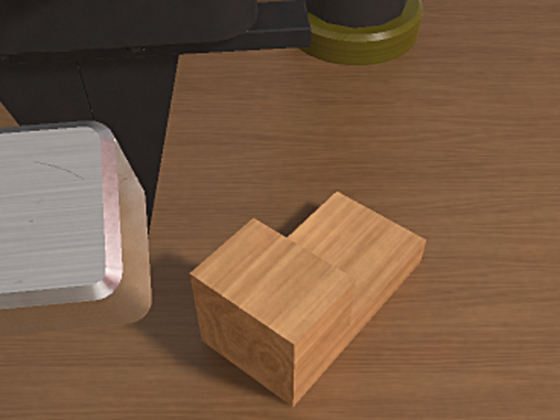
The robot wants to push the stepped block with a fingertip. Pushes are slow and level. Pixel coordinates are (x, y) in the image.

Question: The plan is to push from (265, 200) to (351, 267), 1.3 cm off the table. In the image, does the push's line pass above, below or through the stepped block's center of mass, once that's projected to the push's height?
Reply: Above it

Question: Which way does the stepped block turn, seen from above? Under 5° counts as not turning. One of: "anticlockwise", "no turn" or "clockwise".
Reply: clockwise
